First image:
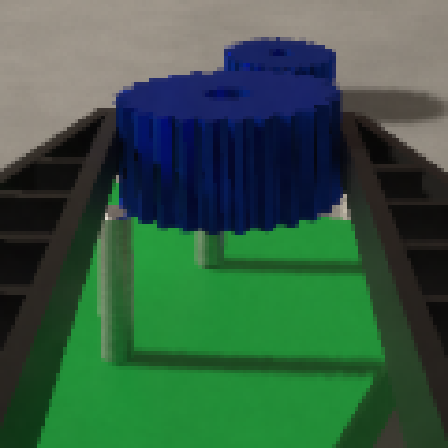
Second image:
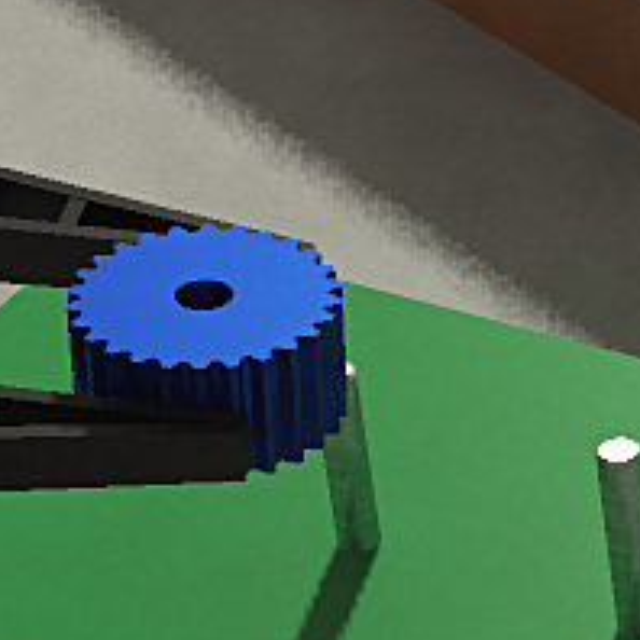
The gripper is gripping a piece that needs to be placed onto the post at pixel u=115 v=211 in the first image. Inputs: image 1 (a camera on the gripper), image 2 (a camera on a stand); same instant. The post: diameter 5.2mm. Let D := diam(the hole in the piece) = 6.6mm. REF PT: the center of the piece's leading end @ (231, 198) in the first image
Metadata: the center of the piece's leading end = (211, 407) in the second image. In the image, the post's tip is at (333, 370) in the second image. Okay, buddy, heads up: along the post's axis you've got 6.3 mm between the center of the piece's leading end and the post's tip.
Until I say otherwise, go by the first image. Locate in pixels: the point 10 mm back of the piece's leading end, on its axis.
(229, 127)
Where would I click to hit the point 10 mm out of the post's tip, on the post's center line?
(114, 146)
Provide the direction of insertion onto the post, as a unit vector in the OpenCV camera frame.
[-0.01, 0.96, 0.29]
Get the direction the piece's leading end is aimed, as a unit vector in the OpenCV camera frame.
[0.03, 0.98, 0.22]
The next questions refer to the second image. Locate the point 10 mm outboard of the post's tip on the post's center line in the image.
(321, 298)
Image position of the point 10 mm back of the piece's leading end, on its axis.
(206, 331)
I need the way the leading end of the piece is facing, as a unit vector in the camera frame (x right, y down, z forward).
[0.11, 0.89, 0.43]
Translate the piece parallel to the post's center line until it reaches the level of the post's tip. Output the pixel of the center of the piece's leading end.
(219, 453)
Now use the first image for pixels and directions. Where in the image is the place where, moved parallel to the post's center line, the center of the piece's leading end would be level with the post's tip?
(230, 240)
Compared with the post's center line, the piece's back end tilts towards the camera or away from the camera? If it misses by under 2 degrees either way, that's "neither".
Away
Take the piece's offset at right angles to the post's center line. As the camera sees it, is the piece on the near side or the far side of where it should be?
the near side
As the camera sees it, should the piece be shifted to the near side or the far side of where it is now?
the far side
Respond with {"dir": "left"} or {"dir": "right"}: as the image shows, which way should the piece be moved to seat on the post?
{"dir": "left"}
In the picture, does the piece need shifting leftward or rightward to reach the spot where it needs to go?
It needs shifting leftward.
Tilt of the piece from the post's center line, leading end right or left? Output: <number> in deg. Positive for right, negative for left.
3
